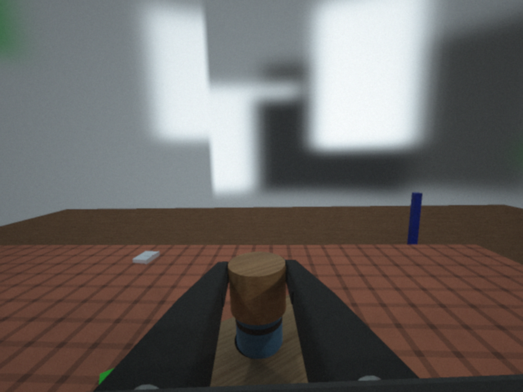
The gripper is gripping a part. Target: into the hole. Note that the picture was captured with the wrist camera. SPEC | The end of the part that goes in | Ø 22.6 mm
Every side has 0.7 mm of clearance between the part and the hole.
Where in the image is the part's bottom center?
(259, 340)
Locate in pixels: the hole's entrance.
(257, 338)
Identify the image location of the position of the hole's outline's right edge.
(280, 337)
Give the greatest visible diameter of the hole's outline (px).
47
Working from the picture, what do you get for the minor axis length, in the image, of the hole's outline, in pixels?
37
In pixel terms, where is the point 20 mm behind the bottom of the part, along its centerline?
(258, 303)
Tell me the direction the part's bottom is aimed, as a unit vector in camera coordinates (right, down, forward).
[0.03, 0.99, 0.14]
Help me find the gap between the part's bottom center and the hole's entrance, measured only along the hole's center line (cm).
0.34
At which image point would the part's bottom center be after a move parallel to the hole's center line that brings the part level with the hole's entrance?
(260, 346)
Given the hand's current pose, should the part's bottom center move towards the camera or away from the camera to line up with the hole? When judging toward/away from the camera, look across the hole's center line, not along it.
away
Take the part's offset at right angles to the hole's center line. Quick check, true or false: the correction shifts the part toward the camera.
False
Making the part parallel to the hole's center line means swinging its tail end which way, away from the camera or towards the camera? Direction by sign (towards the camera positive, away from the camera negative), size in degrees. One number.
+2
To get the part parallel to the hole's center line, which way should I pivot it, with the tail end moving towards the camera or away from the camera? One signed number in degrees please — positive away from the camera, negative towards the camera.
-2
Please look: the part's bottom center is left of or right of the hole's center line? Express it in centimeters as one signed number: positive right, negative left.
+0.11
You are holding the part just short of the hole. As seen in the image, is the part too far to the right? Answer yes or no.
Yes
